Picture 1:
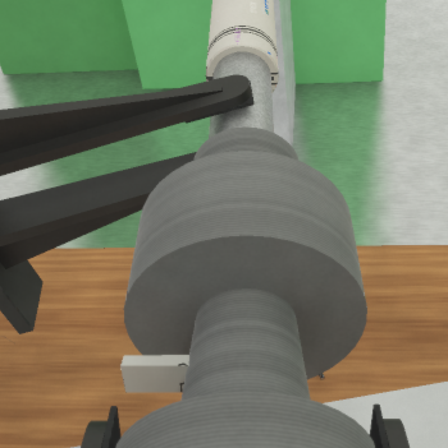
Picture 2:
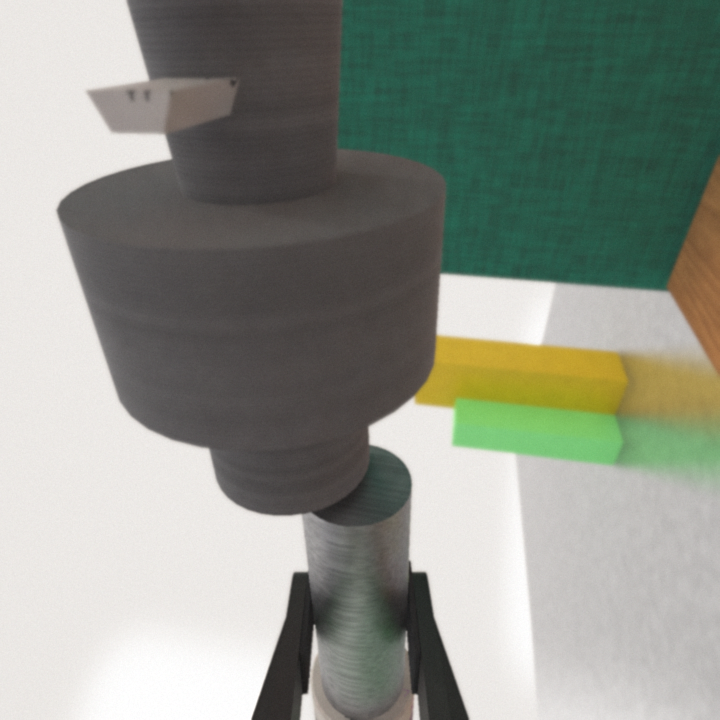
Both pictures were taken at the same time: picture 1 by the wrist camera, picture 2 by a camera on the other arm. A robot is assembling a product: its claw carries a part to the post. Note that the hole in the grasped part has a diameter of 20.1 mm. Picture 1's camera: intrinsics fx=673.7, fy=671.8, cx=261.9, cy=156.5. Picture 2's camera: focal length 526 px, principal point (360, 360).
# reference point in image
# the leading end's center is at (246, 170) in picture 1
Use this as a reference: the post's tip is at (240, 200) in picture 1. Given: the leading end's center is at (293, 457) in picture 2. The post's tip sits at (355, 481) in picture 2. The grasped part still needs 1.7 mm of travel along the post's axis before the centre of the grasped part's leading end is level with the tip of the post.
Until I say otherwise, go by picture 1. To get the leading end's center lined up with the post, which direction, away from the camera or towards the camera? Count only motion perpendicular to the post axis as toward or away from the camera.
away
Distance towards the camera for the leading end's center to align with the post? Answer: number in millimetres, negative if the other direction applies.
-11.8
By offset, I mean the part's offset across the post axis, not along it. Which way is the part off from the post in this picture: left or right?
right
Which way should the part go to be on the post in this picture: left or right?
left
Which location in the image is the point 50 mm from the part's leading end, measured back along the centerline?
(246, 331)
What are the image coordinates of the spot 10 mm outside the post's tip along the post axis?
(240, 226)
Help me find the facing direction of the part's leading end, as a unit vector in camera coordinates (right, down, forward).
[-0.02, -0.62, 0.79]
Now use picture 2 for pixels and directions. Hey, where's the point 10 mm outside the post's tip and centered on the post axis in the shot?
(353, 436)
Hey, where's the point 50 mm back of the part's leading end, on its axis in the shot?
(257, 164)
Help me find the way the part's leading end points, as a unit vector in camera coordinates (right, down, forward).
[0.02, 0.85, 0.53]
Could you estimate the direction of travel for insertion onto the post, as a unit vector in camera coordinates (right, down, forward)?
[0.02, 0.85, 0.53]
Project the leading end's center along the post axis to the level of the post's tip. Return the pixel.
(294, 464)
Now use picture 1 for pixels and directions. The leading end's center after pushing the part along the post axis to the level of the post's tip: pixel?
(246, 166)
